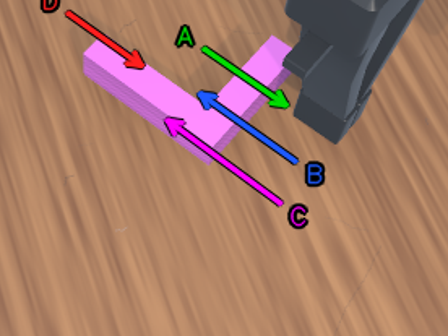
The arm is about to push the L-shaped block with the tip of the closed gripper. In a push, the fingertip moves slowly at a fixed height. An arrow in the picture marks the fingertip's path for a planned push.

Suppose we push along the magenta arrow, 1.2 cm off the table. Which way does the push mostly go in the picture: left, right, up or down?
left

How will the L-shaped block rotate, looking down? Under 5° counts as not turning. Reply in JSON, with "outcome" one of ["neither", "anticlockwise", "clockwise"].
{"outcome": "clockwise"}
